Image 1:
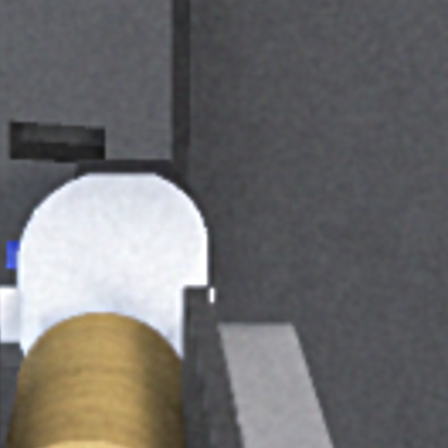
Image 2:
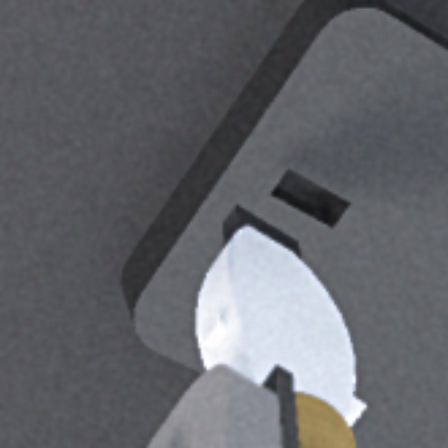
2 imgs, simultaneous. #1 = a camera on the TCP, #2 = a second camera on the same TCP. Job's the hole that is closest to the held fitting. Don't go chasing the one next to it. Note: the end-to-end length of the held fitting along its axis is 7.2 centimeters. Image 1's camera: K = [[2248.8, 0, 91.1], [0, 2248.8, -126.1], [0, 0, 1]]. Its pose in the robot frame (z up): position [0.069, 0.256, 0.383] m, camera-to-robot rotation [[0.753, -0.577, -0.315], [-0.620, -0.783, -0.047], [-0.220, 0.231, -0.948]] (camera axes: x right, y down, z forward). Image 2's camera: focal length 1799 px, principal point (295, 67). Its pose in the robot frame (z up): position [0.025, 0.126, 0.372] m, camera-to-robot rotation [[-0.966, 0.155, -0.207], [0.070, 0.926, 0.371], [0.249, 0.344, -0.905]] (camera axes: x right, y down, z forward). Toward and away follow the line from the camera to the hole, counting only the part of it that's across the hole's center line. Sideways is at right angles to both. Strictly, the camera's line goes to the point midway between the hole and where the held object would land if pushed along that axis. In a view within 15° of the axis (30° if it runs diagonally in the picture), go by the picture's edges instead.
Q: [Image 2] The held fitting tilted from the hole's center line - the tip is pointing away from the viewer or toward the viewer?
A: Away
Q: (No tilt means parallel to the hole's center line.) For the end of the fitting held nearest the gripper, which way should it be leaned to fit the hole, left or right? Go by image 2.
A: right
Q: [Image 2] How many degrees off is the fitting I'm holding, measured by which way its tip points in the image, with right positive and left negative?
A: 8°
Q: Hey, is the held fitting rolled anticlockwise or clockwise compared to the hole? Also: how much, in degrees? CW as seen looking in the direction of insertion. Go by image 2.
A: 0°
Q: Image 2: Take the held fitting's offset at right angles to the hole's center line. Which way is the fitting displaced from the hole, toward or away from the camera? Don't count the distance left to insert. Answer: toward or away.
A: toward
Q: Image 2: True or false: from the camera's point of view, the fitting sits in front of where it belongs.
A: True
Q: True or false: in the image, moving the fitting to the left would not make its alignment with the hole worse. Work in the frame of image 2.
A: False
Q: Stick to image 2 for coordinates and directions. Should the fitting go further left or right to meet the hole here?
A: right
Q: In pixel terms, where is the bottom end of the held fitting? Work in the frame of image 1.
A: (124, 173)
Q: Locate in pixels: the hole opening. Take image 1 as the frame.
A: (56, 143)
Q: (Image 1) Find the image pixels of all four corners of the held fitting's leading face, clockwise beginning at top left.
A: (80, 158), (168, 160), (168, 187), (80, 186)
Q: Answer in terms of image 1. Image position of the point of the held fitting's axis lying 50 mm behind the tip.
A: (102, 384)
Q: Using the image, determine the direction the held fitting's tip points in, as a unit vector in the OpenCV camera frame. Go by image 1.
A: [0.05, -0.18, 0.98]
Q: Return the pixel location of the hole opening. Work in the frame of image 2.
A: (310, 198)
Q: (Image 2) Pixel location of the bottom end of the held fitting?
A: (260, 231)
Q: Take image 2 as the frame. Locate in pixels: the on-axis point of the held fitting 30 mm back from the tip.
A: (276, 346)
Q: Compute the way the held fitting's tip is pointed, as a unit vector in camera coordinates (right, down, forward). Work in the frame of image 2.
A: [-0.07, -0.31, 0.95]
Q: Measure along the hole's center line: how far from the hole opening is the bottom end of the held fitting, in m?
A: 0.014 m
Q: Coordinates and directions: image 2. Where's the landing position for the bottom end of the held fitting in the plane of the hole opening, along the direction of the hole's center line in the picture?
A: (233, 182)
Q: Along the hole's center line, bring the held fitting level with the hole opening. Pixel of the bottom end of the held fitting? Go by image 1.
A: (153, 122)
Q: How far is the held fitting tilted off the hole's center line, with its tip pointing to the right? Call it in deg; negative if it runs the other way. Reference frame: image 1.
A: -10
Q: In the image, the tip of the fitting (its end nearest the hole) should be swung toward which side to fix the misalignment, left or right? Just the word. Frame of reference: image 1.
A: right
